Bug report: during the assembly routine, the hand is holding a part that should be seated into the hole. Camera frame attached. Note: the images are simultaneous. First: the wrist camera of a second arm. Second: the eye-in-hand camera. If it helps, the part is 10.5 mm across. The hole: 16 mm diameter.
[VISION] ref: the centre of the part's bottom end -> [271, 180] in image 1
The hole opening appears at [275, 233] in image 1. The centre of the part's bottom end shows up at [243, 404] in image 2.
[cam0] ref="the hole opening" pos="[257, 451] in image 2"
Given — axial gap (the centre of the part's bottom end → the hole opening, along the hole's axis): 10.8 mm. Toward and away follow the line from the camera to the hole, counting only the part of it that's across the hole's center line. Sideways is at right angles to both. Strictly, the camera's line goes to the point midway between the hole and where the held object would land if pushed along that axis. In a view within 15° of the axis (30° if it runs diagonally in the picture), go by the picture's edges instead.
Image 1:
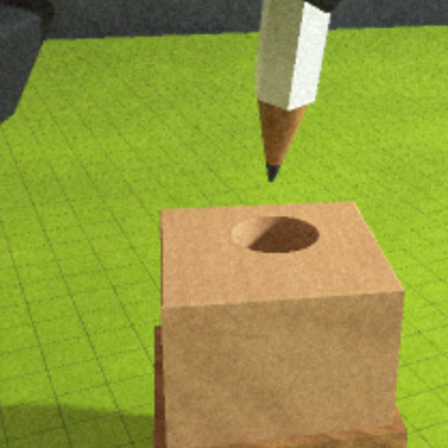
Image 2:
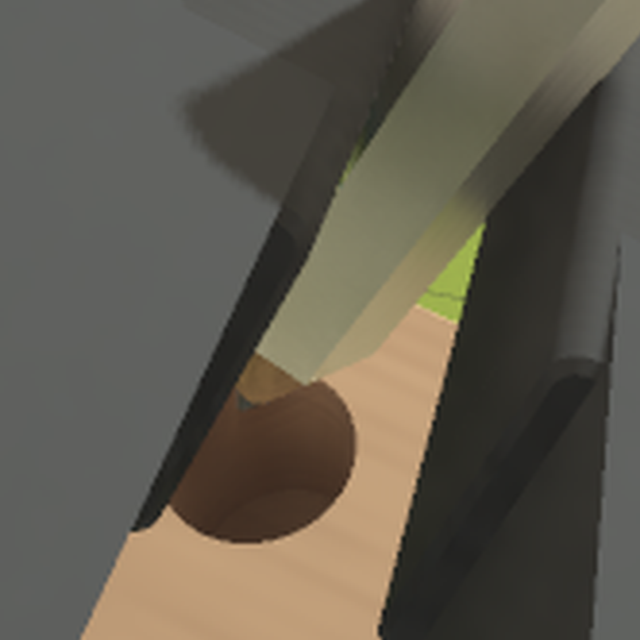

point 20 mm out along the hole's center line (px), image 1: [277, 129]
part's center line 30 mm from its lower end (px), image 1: [292, 34]
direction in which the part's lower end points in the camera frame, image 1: [-0.20, 0.73, 0.66]
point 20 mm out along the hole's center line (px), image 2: [226, 328]
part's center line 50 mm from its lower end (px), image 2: [450, 114]
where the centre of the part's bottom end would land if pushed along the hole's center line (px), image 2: [259, 466]
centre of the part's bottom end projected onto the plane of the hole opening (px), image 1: [270, 236]
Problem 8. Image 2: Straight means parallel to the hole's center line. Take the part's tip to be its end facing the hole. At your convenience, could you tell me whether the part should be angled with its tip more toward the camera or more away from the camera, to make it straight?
Toward
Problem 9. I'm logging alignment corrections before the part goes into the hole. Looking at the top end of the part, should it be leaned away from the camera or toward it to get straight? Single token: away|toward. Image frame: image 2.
away
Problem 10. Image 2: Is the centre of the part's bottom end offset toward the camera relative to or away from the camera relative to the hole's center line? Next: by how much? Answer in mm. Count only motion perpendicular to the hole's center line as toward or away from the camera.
toward, 1.4 mm
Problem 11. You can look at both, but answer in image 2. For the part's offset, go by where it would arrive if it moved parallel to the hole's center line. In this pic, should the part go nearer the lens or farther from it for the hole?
Farther
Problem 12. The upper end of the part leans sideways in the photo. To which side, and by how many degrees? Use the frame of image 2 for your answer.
Right, 16.8°
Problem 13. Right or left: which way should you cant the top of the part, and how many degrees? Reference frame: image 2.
Left, 16.8 degrees
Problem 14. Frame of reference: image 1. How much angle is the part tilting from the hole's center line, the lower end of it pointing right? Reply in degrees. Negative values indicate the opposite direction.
-5.5
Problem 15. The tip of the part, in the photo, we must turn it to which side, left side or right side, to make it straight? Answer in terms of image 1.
right
